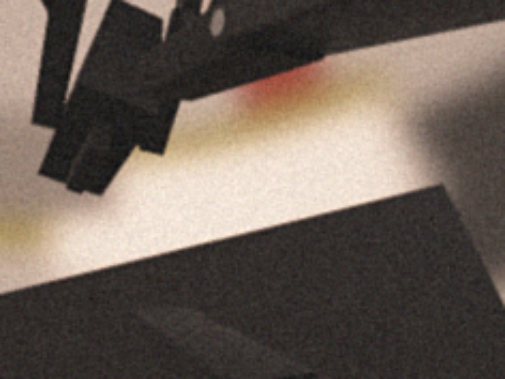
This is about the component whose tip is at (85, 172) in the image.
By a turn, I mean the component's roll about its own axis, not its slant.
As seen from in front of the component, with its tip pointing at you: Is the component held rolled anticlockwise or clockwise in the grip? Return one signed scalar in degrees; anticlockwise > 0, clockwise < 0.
-10
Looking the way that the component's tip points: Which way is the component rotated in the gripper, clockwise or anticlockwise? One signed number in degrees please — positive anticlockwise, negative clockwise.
+10
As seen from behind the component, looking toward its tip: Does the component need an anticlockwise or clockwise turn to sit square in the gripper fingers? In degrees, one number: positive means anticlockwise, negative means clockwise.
-10
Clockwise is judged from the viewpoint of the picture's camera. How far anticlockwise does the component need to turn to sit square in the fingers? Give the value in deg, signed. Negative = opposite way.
+10
